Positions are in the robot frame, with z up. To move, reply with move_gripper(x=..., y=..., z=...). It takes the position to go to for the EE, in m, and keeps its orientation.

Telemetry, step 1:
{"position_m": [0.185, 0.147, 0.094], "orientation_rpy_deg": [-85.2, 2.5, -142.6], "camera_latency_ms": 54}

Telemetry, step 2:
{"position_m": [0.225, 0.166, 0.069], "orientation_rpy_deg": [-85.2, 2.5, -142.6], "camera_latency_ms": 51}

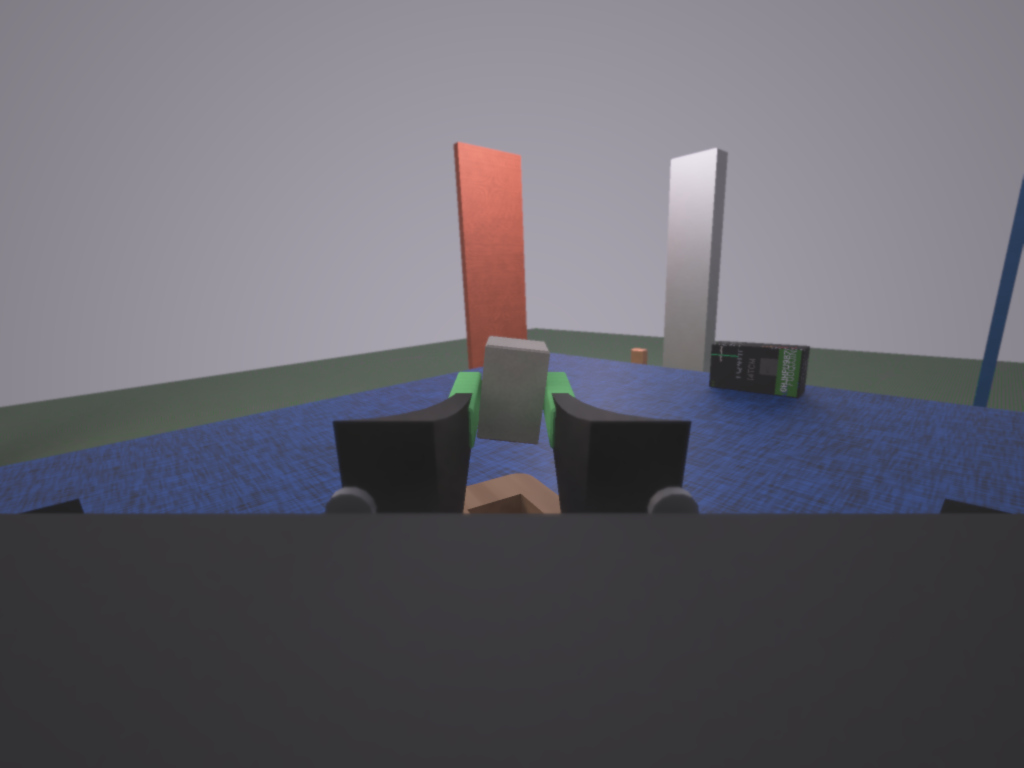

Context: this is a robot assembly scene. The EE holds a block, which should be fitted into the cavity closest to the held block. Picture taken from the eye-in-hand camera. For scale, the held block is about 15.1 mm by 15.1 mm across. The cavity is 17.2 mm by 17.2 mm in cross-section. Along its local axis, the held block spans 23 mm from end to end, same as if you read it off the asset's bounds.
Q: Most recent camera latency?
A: 51 ms
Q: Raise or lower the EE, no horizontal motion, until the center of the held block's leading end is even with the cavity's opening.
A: move_gripper(x=0.225, y=0.166, z=0.046)
